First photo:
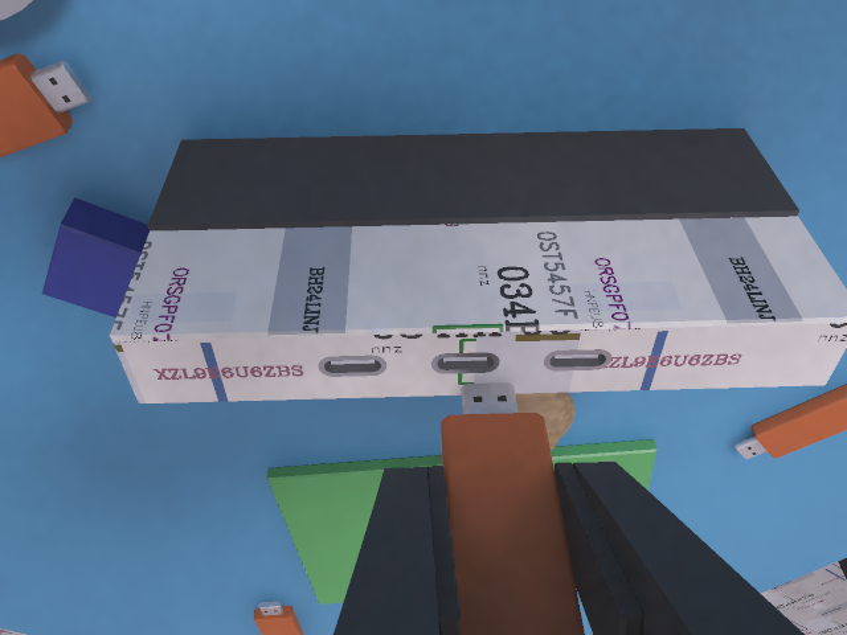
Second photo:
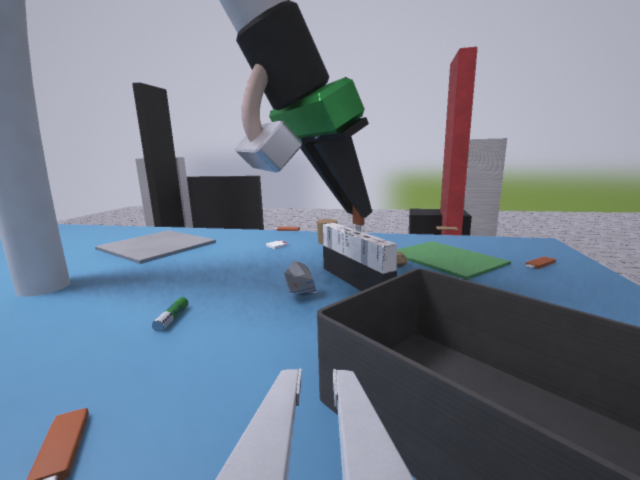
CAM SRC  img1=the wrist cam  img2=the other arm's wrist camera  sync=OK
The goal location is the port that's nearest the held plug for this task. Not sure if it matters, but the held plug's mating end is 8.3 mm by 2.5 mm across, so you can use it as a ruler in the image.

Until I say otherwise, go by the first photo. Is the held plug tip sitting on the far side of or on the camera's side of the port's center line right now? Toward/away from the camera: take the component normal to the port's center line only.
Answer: Far side
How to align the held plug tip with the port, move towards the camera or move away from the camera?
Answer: Towards
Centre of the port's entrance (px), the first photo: (465, 363)
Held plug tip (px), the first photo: (487, 387)
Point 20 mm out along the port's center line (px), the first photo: (476, 475)
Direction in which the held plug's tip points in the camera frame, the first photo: [-0.03, -0.70, 0.72]
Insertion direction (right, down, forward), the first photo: [-0.03, -0.70, 0.72]
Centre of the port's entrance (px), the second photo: (356, 233)
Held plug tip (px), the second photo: (358, 230)
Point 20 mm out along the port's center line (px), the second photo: (356, 213)
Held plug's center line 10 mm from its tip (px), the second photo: (358, 221)
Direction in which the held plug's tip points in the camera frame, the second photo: [0.03, 0.97, 0.26]
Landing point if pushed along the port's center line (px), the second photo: (358, 232)
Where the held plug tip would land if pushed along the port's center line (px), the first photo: (486, 381)
